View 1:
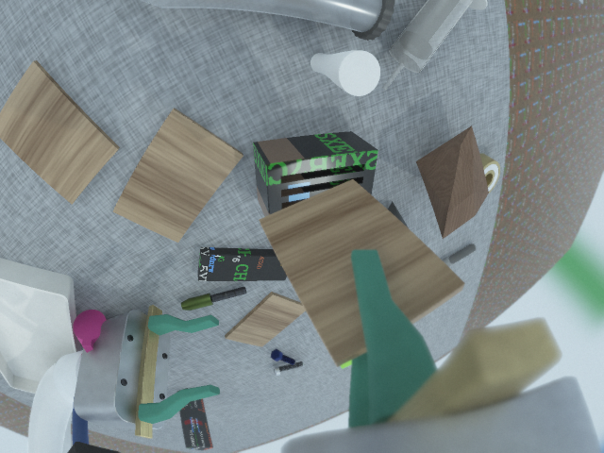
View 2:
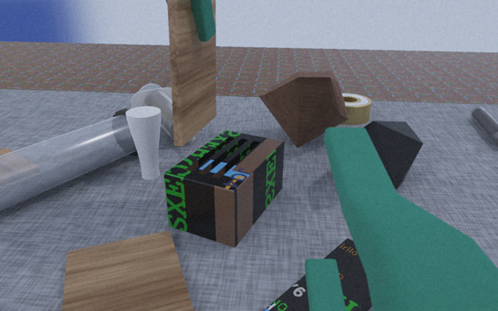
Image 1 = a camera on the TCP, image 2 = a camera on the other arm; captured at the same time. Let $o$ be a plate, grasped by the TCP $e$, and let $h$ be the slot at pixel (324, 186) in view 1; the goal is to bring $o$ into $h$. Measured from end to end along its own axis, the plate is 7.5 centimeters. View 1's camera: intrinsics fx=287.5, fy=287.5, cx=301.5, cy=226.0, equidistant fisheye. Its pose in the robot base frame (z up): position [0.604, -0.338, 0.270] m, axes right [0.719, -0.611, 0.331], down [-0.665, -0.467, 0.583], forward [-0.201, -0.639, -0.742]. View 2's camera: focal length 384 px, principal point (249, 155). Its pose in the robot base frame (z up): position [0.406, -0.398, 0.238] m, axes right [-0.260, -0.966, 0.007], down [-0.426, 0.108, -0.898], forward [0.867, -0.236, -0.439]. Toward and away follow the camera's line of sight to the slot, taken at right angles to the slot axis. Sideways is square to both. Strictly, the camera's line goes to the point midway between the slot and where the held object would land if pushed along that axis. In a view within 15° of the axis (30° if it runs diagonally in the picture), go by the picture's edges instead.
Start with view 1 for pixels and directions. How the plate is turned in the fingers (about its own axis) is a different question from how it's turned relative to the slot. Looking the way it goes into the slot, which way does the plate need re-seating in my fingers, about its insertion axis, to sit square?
Clockwise
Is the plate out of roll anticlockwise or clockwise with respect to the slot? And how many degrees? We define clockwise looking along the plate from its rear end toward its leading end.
anticlockwise, 12.7 deg
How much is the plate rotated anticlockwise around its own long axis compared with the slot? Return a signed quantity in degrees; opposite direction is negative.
12.7
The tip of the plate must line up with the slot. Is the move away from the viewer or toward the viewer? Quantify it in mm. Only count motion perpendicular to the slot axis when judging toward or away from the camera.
away, 14.5 mm
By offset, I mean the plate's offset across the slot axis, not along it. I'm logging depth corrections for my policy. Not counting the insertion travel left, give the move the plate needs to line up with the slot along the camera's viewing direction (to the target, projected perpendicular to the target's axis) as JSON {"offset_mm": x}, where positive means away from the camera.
{"offset_mm": 14.5}
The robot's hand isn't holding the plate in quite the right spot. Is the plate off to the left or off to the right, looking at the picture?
It's off to the left.
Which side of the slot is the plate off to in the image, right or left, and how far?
Left, 11.3 mm
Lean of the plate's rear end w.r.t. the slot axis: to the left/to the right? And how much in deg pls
right, 3.3 deg
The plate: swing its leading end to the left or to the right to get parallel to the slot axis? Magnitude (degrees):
right, 3.3 deg
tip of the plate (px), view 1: (308, 201)
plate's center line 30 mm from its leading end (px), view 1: (339, 239)
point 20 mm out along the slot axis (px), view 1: (339, 205)
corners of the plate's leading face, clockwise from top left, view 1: (258, 219), (352, 179), (353, 185), (261, 225)
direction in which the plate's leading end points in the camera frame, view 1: [-0.39, -0.56, 0.73]
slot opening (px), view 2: (225, 154)
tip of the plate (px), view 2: (197, 129)
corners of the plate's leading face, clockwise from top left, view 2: (174, 145), (209, 115), (216, 116), (182, 146)
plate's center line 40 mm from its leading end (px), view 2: (195, 48)
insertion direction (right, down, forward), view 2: [-0.01, 0.90, 0.44]
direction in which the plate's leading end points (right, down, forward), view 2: [-0.03, 0.92, 0.38]
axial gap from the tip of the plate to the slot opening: 20.6 mm
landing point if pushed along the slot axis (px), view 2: (199, 165)
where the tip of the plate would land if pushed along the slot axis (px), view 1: (294, 181)
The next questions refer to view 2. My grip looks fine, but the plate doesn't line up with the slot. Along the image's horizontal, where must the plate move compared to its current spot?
To the right of it.
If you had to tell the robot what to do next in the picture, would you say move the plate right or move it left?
I'd say move it right.
